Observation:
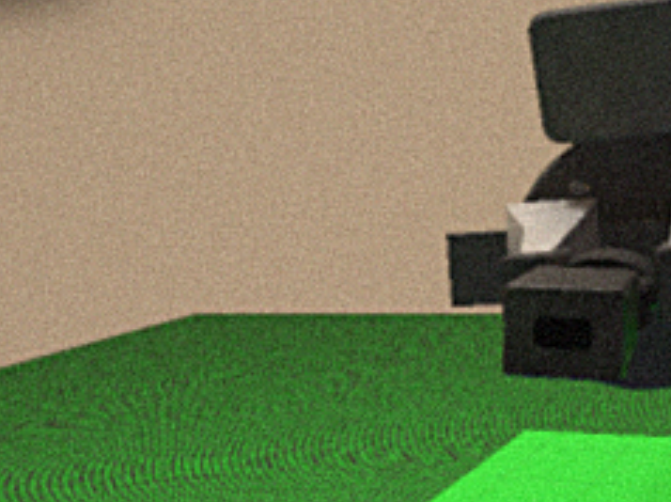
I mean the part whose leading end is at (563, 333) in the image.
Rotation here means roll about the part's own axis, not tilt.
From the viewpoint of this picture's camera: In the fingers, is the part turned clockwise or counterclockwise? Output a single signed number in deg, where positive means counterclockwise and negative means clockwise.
-5
